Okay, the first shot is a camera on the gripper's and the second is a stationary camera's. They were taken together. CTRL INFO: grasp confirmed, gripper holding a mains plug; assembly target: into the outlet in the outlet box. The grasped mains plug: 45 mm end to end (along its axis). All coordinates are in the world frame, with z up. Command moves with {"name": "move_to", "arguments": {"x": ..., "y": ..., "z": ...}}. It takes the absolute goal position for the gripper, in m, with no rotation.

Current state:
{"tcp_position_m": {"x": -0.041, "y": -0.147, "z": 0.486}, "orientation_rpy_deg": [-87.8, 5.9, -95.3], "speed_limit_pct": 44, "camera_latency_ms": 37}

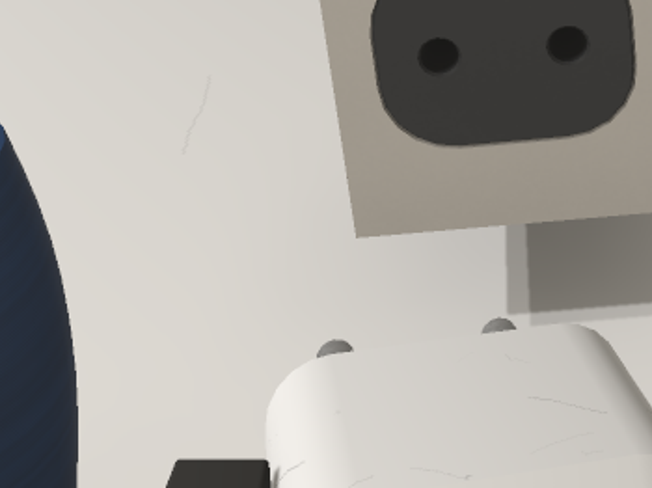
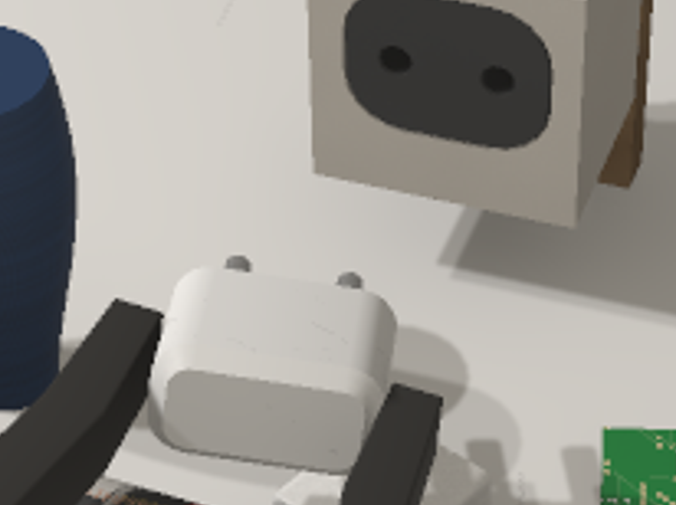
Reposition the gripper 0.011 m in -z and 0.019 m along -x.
{"name": "move_to", "arguments": {"x": -0.060, "y": -0.147, "z": 0.475}}
